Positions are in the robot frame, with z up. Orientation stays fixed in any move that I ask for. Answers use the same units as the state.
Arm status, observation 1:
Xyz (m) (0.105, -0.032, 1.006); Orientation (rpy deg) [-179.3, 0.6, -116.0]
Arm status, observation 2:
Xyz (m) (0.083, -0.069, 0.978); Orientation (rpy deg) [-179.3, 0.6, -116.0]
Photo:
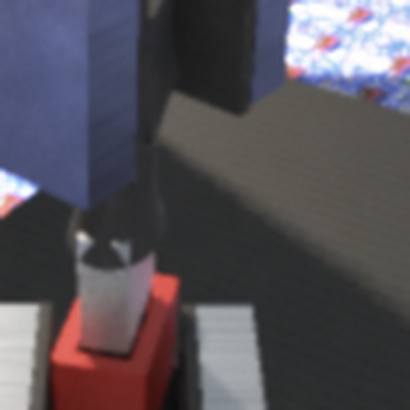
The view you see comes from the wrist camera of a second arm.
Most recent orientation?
[-179.3, 0.6, -116.0]
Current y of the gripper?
-0.069 m
